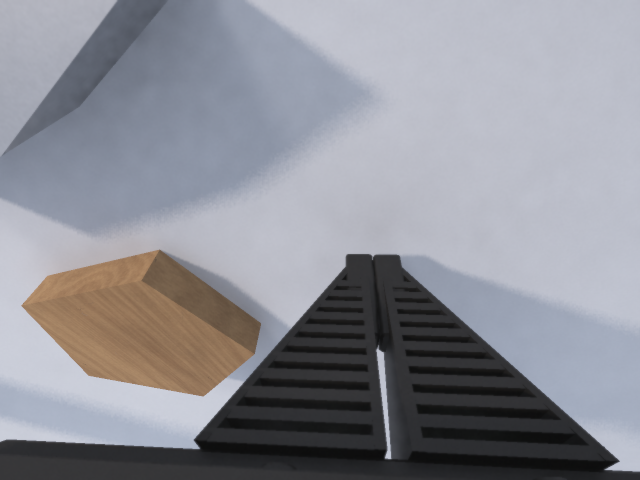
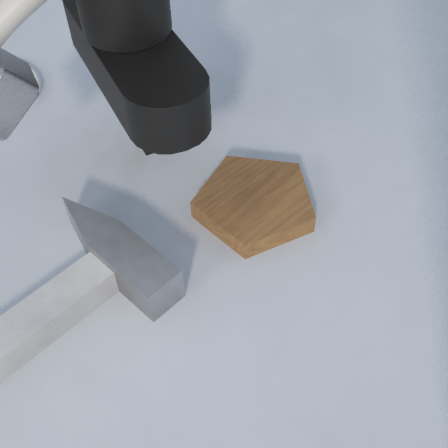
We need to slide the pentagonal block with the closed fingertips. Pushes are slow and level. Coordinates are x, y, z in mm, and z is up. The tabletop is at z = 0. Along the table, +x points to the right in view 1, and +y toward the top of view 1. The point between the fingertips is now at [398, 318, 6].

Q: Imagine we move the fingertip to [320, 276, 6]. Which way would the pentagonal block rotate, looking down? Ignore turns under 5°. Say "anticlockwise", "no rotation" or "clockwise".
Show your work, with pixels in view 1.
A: The push goes from [371, 262] to [152, 333].
In view 1, it goes mostly left.
The center of mass is at [153, 333].
The push's line passes through the center of mass.
Pushing left, through the center of mass, slides it with almost no turn.
Answer: no rotation
